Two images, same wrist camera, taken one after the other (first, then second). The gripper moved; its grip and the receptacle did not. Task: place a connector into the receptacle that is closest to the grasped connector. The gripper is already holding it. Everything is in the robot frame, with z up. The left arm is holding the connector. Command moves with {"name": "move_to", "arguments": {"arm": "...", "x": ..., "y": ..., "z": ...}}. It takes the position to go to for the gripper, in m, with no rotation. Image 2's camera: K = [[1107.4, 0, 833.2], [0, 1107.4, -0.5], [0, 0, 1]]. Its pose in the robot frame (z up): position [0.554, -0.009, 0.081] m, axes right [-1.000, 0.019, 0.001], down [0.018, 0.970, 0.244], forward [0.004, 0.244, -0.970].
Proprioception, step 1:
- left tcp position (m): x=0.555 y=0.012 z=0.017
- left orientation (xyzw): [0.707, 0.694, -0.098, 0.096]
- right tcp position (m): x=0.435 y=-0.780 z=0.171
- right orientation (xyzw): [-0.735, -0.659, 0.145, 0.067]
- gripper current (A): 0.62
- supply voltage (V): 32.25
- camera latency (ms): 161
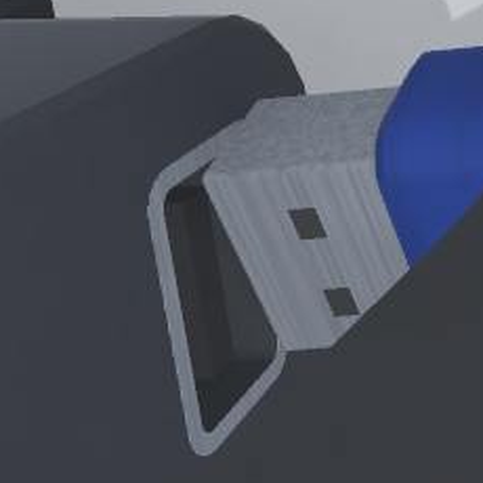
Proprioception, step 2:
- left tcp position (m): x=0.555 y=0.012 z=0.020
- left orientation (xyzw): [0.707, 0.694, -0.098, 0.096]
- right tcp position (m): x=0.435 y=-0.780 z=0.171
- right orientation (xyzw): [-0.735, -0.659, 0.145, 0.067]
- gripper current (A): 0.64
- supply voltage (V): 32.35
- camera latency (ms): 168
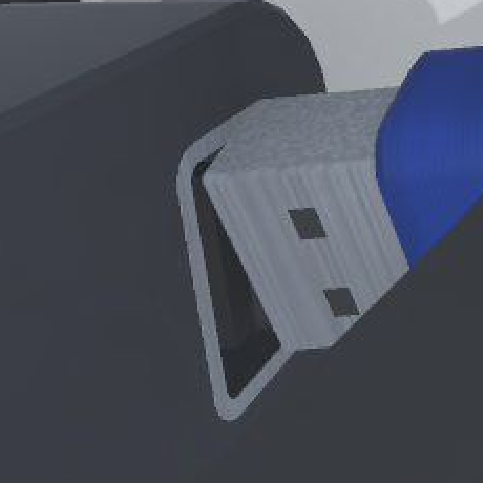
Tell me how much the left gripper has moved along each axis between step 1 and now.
x=0.000 y=0.000 z=0.003
